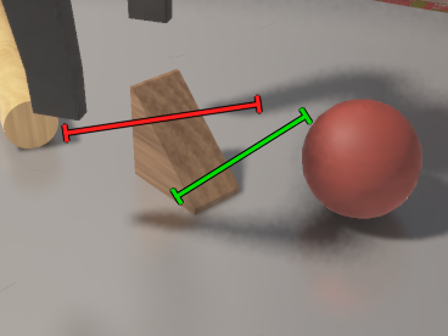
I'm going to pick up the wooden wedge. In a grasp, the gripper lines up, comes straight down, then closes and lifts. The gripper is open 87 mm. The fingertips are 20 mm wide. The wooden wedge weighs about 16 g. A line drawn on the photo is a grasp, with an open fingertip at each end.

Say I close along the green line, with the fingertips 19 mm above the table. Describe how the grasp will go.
A finger catches its edge, and pushes it aside.
